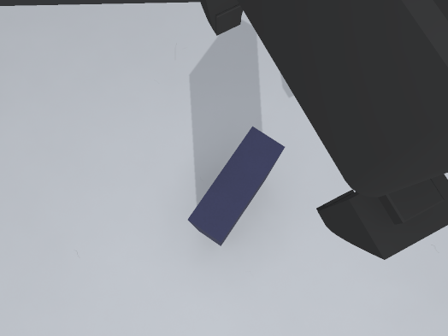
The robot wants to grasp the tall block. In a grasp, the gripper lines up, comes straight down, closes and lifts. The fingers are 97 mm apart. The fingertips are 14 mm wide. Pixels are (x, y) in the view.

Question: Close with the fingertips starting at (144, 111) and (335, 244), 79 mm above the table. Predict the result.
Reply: The fingers miss it, and close on air.
